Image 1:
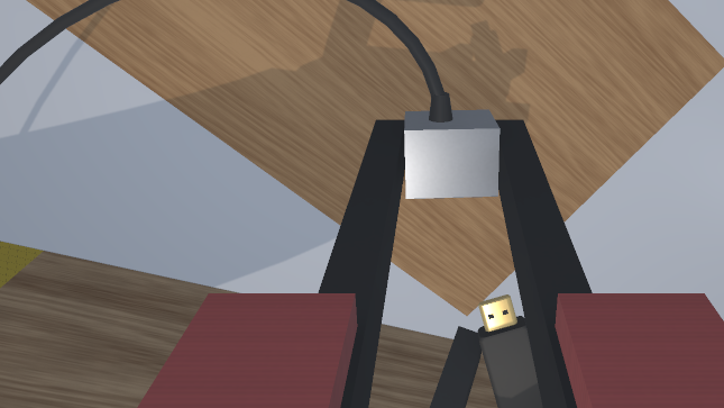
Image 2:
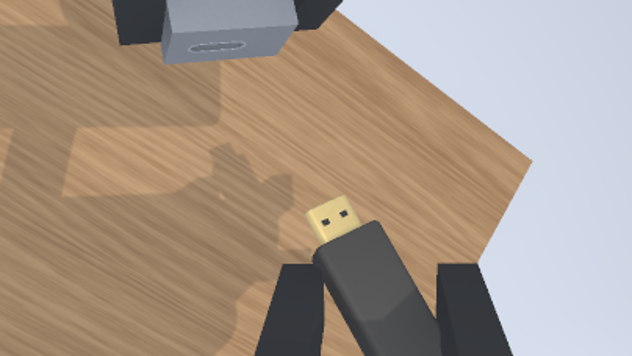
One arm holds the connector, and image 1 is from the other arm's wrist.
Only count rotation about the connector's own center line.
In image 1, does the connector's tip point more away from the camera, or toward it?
toward

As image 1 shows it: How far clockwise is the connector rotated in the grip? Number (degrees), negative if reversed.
-15.8

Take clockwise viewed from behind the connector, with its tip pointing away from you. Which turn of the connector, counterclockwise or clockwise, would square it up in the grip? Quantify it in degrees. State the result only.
15.8° counterclockwise

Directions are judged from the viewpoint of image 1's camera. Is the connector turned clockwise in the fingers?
no

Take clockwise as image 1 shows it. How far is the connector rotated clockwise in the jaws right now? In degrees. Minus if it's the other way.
-15.8
